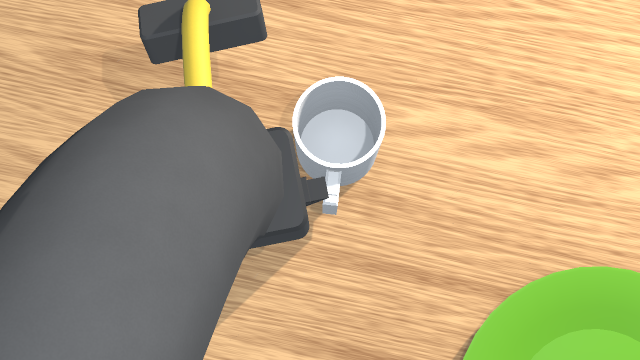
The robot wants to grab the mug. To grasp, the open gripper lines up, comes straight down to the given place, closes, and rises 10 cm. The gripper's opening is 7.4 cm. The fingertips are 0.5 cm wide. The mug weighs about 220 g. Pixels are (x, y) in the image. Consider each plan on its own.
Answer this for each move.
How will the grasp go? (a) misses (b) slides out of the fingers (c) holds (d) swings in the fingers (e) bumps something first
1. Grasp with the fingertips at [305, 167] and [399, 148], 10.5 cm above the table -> a
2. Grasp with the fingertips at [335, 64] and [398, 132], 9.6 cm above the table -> b
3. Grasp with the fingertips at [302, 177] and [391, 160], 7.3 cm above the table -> c
